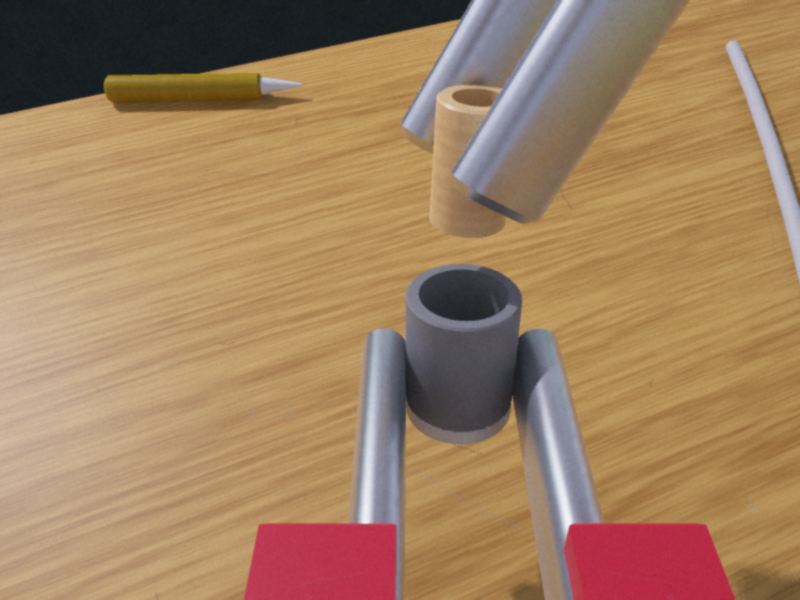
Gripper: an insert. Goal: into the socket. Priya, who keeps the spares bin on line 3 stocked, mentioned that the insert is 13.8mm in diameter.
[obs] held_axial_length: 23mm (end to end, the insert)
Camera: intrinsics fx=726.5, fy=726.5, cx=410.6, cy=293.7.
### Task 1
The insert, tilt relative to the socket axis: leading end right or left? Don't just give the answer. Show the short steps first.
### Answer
Leading end at [467, 219]
20 mm back along its center line: [477, 112]
If it were straight, that would be at [472, 113]
The difference has a component of 4.4 px right
At about 6.05 px/mm, that's 4.4 / 6.05 = 0.7 mm
Its tail end leans asin(0.7 / 20) = 2° that way, so its leading end points left
=> left
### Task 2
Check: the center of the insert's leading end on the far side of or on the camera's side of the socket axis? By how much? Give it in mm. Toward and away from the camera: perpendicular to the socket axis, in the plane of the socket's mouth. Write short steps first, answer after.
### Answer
Leading end at [467, 219], socket at [463, 294]
Gap along the axis ≈ 10.4 mm
Pushed straight in, it lands at [465, 267]
Its miss has a component of 26.5 px away from the camera
Scale that way ≈ 3.01 px/mm
Offset = 26.5 / 3.01 = 8.8 mm
=> far side, 8.8 mm
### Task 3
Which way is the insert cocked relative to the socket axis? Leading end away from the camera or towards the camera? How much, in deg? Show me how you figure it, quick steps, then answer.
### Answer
If it were straight, the insert would be seen about 61° from end-on
It's seen about 62° from end-on
Its tail end leans 62 - 61 = 1° away from the camera, so its leading end points towards the camera
=> towards, 1°
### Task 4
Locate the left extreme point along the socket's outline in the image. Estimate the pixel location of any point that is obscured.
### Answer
[418, 291]
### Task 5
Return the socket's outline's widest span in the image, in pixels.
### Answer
90 px
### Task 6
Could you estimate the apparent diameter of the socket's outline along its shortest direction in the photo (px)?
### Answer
51 px
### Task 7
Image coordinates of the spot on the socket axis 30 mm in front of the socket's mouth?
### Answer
[471, 136]
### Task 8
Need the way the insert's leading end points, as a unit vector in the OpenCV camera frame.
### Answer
[-0.04, 0.83, 0.56]
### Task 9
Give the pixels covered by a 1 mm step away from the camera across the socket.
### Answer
3.2
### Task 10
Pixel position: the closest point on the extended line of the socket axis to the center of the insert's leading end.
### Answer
[466, 244]
